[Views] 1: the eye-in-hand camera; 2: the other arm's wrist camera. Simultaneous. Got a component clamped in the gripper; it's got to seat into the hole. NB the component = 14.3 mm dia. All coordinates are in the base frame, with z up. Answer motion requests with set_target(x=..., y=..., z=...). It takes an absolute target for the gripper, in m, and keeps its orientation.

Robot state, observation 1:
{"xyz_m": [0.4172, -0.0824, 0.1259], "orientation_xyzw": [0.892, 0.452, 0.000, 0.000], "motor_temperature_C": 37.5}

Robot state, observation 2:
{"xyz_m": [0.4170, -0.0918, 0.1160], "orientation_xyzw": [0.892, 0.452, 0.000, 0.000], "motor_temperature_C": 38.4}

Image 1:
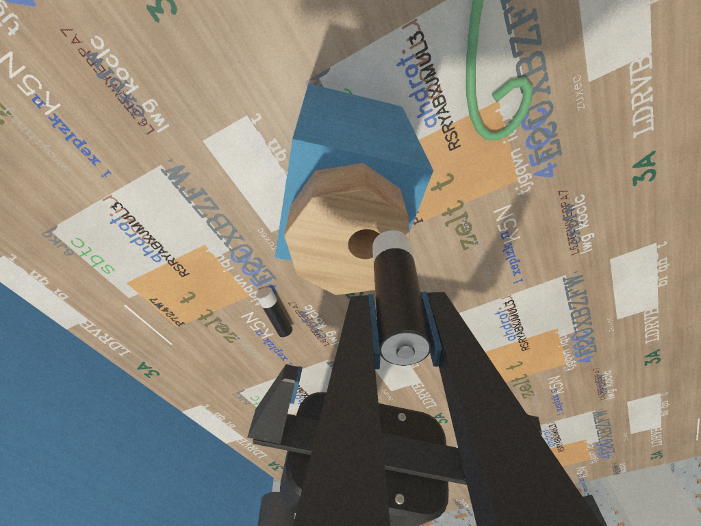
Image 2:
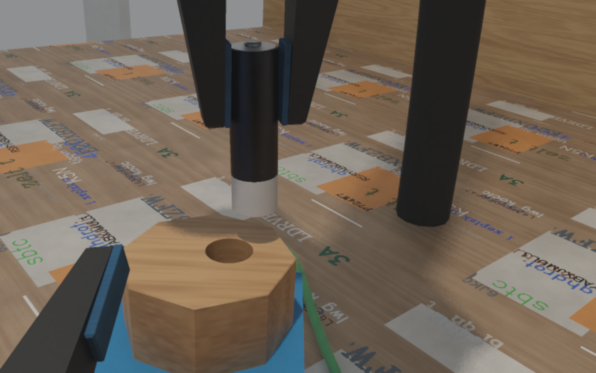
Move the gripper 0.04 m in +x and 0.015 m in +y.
set_target(x=0.4570, y=-0.0768, z=0.1160)
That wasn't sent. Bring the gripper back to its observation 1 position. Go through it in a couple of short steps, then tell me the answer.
Now at [0.4170, -0.0918, 0.1160]
Move by [0.0002, 0.0094, 0.0099]
x: 0.4170 + 0.0002 = 0.4172
y: -0.0918 + 0.0094 = -0.0824
z: 0.1160 + 0.0099 = 0.1259
So: set_target(x=0.4172, y=-0.0824, z=0.1259)
